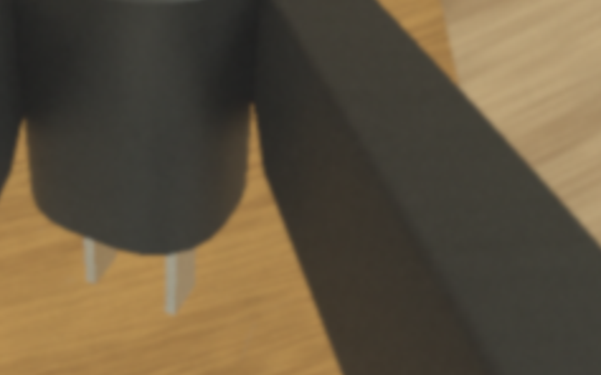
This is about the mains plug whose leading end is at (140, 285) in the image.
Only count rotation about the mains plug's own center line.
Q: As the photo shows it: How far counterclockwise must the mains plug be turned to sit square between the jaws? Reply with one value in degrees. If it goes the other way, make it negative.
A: 27

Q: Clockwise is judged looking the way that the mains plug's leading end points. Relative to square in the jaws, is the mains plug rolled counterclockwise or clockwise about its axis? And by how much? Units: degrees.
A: 27° clockwise

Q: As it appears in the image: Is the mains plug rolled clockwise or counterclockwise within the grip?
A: clockwise
